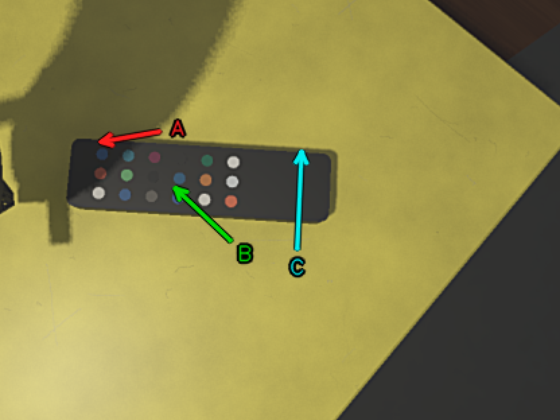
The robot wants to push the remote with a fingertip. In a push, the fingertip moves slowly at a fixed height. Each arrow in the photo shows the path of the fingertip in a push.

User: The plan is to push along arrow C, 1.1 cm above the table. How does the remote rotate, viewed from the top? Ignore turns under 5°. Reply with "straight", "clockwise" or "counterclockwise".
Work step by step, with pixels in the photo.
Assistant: The push goes from (297, 248) to (301, 152).
In the photo, it goes mostly up.
The center of mass is at (199, 181).
The push's line passes right of the center of mass.
Pushing up, right of the center of mass, turns it counterclockwise.
Answer: counterclockwise
